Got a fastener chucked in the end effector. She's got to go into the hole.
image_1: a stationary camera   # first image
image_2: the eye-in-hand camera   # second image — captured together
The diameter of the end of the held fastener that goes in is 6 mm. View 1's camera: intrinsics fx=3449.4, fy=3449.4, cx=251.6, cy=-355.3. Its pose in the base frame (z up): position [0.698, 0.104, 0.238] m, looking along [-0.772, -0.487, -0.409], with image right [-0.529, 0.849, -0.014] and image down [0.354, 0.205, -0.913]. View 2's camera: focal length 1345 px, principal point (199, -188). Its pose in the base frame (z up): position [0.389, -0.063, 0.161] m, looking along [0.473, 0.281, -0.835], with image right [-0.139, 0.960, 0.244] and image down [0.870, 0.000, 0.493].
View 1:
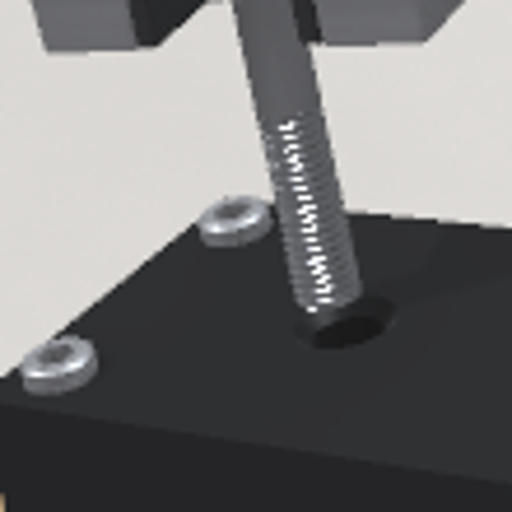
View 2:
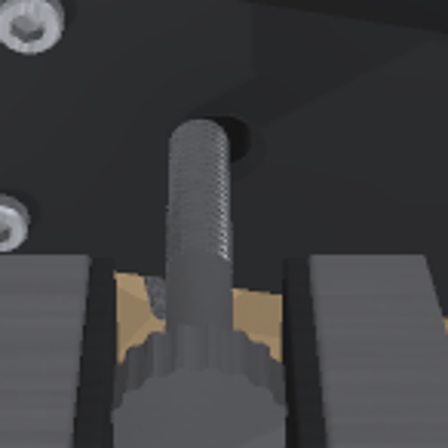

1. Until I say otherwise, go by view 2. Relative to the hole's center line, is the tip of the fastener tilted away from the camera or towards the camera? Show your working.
If it were straight, the fastener would be seen about 42° from end-on
It's seen about 39° from end-on
Its tail end leans 42 - 39 = 3° towards the camera, so its tip points away from the camera
=> Away
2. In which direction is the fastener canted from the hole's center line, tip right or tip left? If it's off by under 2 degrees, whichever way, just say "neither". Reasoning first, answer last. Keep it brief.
Tip at (199, 141)
30 mm back along its center line: (199, 382)
If it were straight, that would be at (197, 393)
The difference has a component of 2.0 px right
At about 12.33 px/mm, that's 2.0 / 12.33 = 0.2 mm
Its tail end leans asin(0.2 / 30) = 0° that way
=> neither
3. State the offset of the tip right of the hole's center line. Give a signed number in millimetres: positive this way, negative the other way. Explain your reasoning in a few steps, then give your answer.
Tip at (199, 141), hole at (220, 148)
Gap along the axis ≈ 1.3 mm
Pushed straight in, it lands at (199, 132)
Its miss has a component of 20.7 px left
Scale that way ≈ 9.78 px/mm
Offset = 20.7 / 9.78 = 2.1 mm
=> -2.1
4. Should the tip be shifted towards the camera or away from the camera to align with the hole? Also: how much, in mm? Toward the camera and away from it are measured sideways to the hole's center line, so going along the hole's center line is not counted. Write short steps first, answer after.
View 2: tip at (199, 141), hole at (220, 148)
View 1: tip at (329, 296), hole at (345, 322)
Let g be the gap along the axis, d the offset away from view 2's camera, and s the offset to the right in view 2
s ≈ -2.1 mm
In view 2 it looks -0.8 mm out along the axis: 0.67 g + 0.75 d + 0.01 s = -0.8
In view 1 it looks 2.4 mm out along the axis: 0.9 g - 0.39 d - 0.22 s = 2.4
Solving: g = 1.2 mm, d = -2.1 mm
=> Away, 2.1 mm
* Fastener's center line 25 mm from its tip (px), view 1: (272, 31)
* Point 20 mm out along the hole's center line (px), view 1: (294, 113)
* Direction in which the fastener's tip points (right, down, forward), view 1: [0.20, 0.95, 0.23]
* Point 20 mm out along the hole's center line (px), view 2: (221, 302)
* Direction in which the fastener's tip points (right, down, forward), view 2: [0.00, -0.43, 0.90]
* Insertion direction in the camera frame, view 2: [0.01, -0.47, 0.88]
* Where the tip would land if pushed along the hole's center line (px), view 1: (332, 309)
